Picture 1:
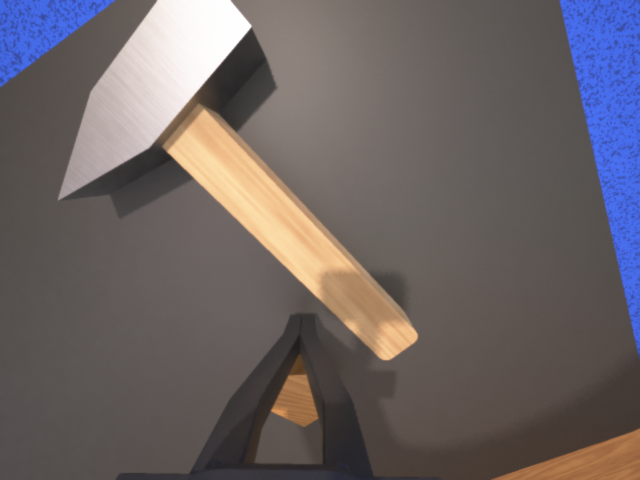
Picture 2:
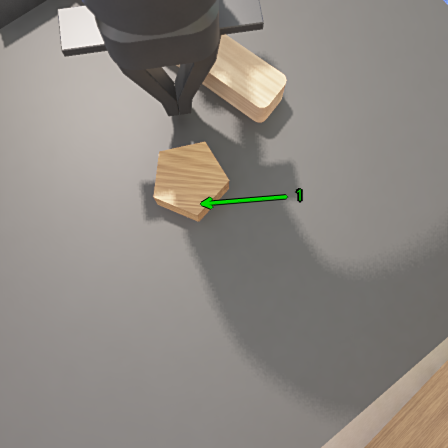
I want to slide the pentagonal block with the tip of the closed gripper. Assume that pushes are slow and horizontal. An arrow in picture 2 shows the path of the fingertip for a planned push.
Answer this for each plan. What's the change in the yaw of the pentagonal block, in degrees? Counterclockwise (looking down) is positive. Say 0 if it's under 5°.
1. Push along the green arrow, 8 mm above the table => -24
